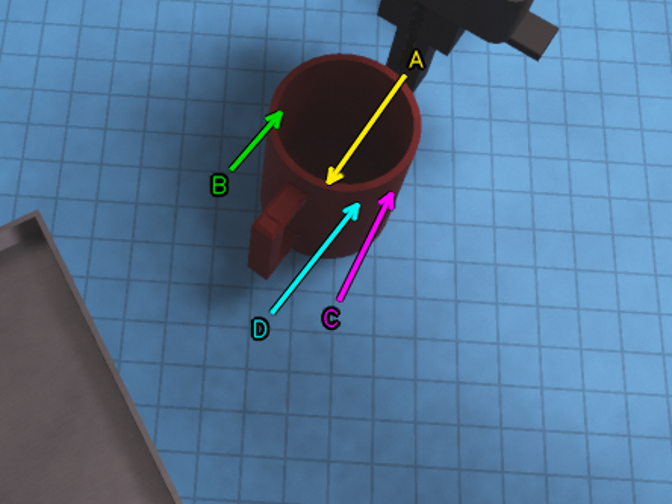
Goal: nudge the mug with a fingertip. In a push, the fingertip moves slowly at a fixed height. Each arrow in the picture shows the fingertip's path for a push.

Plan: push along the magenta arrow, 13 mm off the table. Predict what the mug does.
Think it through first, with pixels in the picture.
The push goes from (339, 299) to (391, 194).
In the picture, it goes mostly up.
The center of mass is at (326, 175). Projected to the push's height, it's at (321, 195).
The push's line passes right of the center of mass.
Pushing up, right of the center of mass, turns it counterclockwise.
Answer: It slides, and turns counterclockwise by about 50° (seen from above).
